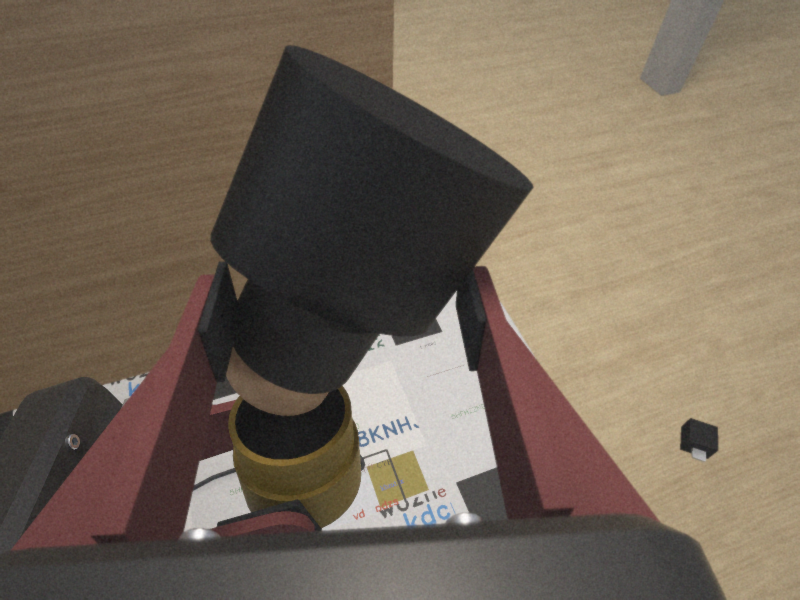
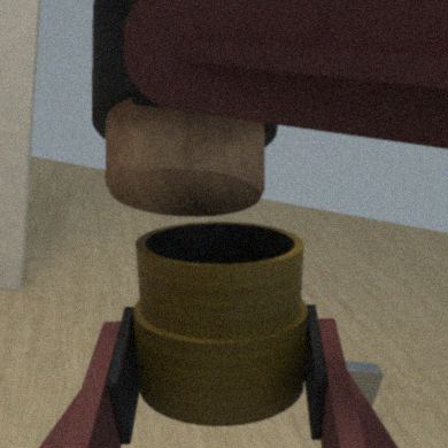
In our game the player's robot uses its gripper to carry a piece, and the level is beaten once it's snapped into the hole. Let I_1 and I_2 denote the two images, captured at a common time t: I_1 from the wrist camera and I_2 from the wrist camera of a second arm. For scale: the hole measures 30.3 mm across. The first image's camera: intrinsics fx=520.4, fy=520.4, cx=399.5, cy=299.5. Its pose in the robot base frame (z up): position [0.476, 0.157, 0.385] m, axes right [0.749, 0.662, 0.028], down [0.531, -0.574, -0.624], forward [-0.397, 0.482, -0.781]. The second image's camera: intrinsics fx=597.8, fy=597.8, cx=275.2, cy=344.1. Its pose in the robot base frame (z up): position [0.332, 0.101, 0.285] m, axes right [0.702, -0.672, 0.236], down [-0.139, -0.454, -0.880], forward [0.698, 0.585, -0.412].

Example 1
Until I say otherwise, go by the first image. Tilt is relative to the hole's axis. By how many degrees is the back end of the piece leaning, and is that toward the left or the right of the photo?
29°, toward the right.

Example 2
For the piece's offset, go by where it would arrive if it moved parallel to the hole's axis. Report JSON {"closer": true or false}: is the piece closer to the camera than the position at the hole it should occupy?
{"closer": false}

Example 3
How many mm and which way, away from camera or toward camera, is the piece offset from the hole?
7 mm away from the camera.
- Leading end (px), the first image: (276, 373)
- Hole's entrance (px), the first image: (290, 412)
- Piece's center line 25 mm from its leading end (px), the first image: (312, 309)
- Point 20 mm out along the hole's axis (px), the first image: (281, 362)
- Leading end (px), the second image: (186, 195)
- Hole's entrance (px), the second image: (220, 241)
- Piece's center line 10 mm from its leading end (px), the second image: (186, 144)
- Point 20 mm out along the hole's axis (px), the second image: (219, 138)
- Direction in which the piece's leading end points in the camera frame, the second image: [0.01, 1.00, -0.07]
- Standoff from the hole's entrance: 10 mm
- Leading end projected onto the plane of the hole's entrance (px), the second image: (188, 245)
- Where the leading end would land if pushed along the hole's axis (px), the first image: (280, 396)

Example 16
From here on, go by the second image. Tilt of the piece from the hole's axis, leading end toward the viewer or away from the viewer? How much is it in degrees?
29 deg toward

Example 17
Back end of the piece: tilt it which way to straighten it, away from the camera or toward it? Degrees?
Toward the camera, 29°
